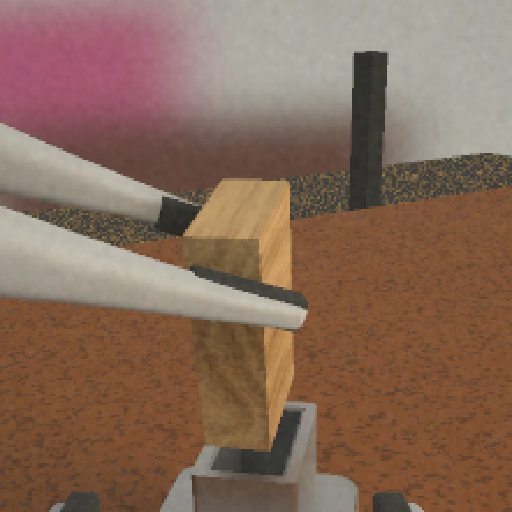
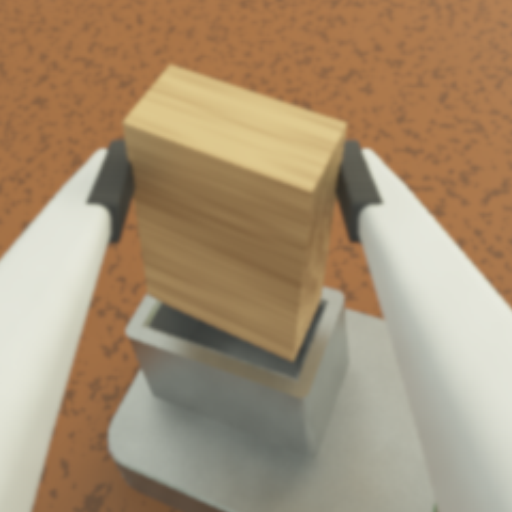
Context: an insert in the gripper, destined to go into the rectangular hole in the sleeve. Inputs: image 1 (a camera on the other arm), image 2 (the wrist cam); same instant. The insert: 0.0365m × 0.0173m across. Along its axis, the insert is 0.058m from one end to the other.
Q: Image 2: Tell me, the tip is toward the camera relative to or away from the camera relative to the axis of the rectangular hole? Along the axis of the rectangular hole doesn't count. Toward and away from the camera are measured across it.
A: toward
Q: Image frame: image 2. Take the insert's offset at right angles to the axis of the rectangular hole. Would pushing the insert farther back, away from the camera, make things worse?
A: No
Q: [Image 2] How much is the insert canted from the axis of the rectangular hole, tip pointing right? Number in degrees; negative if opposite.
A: -7
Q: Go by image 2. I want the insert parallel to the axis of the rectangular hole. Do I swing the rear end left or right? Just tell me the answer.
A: left
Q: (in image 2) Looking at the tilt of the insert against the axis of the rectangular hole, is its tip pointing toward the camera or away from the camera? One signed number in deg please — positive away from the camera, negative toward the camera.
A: +6
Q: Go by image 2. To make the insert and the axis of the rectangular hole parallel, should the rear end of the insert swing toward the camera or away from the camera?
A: away
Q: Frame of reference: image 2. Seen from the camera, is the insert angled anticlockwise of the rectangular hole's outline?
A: No
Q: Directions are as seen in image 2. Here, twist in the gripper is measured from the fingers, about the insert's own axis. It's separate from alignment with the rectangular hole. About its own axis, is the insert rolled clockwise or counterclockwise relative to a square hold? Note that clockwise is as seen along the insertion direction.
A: clockwise
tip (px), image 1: [252, 408]
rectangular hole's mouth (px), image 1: [258, 436]
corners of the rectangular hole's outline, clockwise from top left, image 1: [239, 404], [301, 408], [282, 474], [209, 468]
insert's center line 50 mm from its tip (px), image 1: [241, 239]
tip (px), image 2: [234, 296]
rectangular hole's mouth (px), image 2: [234, 313]
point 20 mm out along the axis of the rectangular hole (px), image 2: [221, 263]
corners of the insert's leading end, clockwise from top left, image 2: [183, 239], [321, 296], [293, 361], [148, 295]
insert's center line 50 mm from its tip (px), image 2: [234, 153]
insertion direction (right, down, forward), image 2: [0.14, 0.78, 0.60]
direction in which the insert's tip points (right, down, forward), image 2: [0.00, 0.75, 0.66]
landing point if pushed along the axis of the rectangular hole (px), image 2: [240, 320]
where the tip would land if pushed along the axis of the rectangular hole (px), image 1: [253, 439]
